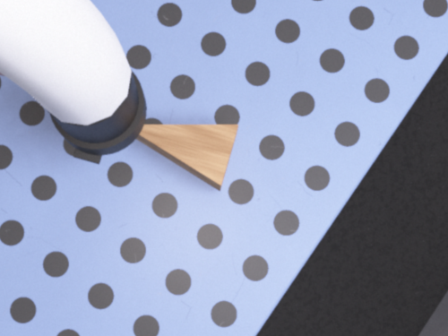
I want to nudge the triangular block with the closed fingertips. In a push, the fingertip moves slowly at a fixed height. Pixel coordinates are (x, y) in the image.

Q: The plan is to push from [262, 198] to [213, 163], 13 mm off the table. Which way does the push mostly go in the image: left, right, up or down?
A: left

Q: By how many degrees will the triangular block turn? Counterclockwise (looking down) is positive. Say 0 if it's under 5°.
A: 0
